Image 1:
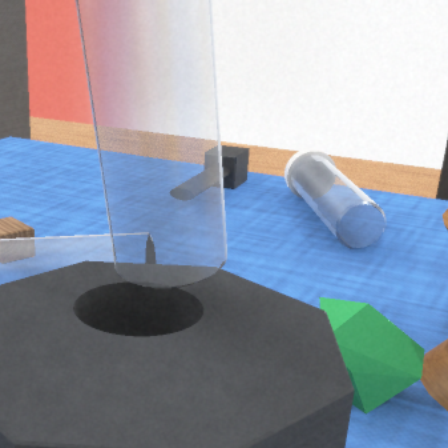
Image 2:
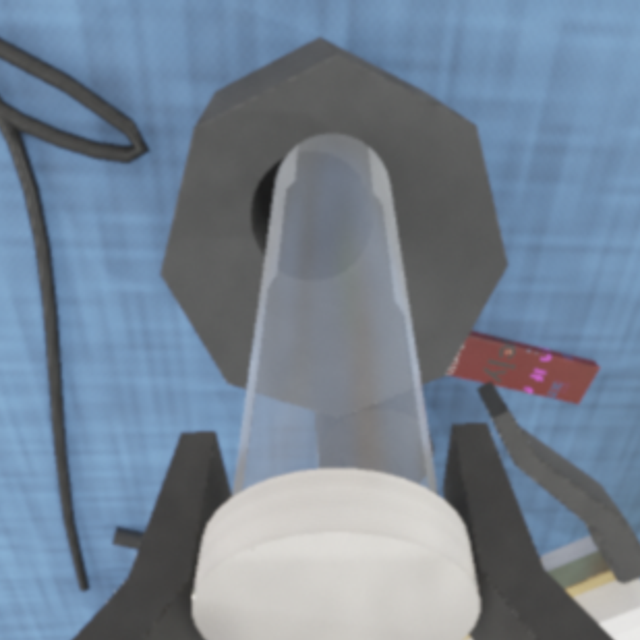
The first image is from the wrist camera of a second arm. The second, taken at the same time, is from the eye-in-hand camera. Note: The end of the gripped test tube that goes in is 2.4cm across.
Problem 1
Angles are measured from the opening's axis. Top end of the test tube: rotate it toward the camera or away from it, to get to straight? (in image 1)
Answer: Away
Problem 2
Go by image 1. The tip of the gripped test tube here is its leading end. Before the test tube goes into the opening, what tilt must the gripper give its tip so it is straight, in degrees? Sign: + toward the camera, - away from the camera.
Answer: +6.9°
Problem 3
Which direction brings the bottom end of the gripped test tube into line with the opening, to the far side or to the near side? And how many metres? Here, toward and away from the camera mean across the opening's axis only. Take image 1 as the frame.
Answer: 0.0047 m to the near side
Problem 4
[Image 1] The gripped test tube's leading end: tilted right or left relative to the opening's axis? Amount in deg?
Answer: 7.6° right
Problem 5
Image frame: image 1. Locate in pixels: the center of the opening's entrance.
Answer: [138, 307]
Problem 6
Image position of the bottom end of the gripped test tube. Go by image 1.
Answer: [171, 262]
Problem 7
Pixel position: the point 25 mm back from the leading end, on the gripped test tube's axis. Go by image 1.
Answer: [159, 150]
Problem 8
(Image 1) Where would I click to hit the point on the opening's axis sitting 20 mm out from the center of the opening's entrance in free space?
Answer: [140, 216]
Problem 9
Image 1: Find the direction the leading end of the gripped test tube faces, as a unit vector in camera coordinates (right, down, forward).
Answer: [0.14, 0.85, 0.52]
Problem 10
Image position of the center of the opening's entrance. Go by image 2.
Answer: [312, 220]
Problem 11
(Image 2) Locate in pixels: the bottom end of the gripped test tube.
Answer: [332, 195]
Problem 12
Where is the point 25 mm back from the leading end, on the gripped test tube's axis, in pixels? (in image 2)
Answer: [333, 254]
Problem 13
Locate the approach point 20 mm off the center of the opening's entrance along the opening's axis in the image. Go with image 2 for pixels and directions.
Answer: [317, 248]
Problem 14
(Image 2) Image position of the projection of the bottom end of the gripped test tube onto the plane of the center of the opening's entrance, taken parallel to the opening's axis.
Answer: [329, 185]
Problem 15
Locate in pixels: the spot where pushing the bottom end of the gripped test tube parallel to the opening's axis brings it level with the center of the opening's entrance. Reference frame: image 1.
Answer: [169, 298]
